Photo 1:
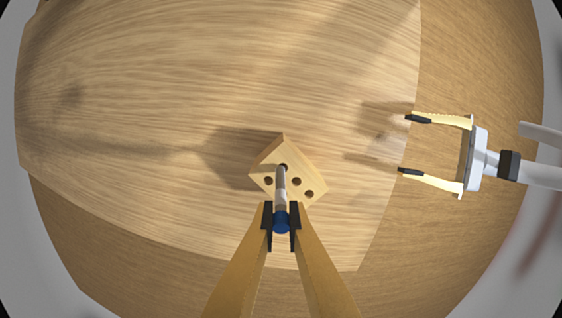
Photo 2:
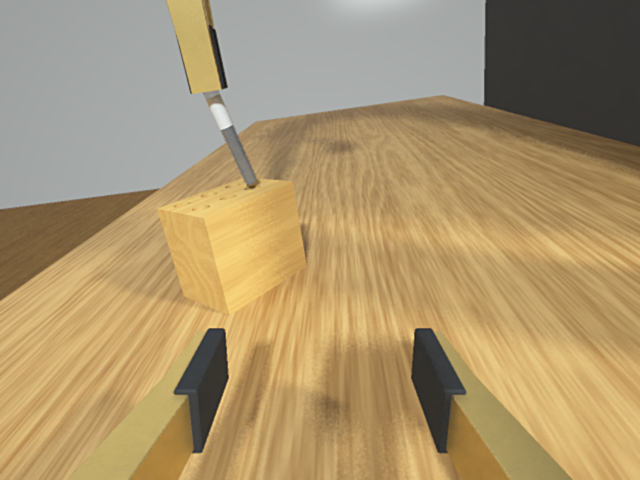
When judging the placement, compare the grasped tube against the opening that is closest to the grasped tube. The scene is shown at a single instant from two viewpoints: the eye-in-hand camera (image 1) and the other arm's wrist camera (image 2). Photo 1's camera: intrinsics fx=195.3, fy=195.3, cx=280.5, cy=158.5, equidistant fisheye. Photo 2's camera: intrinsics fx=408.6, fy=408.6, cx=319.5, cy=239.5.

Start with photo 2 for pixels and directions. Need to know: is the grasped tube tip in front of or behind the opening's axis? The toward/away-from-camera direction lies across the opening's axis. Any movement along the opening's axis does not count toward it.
behind
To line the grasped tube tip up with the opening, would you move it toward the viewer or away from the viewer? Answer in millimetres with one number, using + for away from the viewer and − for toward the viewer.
-3
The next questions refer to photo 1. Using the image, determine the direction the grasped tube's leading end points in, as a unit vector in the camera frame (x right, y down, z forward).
[-0.01, -0.47, 0.88]
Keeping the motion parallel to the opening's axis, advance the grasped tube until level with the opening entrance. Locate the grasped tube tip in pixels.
[280, 167]
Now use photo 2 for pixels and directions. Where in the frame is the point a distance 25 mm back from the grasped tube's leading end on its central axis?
[235, 146]
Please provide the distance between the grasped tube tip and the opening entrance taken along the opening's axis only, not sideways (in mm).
3 mm
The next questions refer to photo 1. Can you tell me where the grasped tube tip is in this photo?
[280, 168]
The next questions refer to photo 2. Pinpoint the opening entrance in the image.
[252, 187]
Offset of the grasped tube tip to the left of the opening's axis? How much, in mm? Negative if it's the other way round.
0
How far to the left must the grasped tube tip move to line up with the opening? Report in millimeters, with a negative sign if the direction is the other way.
0
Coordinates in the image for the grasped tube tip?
[251, 182]
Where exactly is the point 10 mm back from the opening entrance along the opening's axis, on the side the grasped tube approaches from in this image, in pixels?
[249, 172]
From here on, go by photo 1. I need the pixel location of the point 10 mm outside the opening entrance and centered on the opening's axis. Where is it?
[282, 171]
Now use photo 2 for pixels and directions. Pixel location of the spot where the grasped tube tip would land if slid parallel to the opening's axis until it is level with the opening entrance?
[252, 186]
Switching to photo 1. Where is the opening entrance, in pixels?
[282, 167]
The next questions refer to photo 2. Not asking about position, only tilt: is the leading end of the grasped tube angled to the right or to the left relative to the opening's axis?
right
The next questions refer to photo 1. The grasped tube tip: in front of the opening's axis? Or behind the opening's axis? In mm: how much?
0 mm
